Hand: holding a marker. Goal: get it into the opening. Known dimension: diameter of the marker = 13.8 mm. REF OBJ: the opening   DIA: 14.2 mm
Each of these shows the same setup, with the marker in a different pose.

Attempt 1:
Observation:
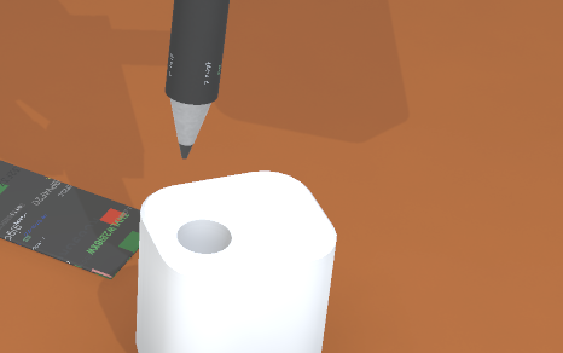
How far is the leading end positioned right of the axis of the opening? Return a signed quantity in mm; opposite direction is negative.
-6.5
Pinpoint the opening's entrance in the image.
(204, 236)
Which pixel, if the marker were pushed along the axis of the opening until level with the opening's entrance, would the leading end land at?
(182, 188)
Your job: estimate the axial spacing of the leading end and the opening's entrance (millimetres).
10.1 mm

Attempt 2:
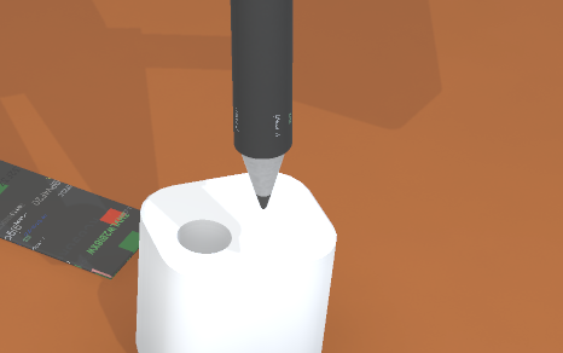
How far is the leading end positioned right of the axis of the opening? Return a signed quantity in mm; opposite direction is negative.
14.2
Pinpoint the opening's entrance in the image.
(204, 236)
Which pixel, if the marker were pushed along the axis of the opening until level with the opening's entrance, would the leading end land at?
(257, 275)
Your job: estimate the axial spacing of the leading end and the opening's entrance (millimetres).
21.4 mm

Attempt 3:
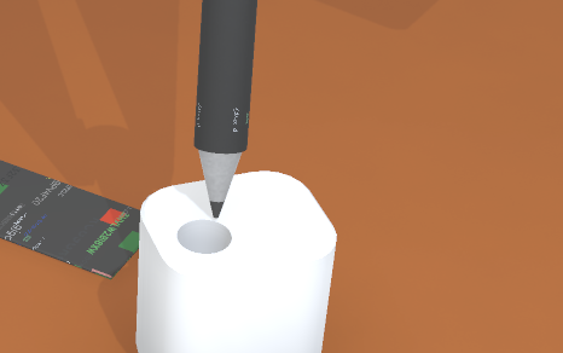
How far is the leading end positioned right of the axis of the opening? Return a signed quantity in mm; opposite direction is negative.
2.6
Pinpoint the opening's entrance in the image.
(204, 236)
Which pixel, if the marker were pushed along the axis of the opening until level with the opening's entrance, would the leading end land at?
(215, 220)
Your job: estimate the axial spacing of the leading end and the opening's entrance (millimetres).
1.1 mm

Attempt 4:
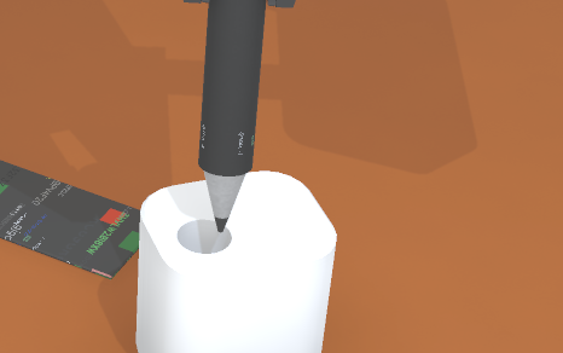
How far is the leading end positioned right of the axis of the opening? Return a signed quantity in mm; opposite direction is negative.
4.0
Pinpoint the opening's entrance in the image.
(204, 236)
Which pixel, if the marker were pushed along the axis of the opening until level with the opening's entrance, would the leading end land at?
(220, 234)
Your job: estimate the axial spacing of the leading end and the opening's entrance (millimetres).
1.0 mm
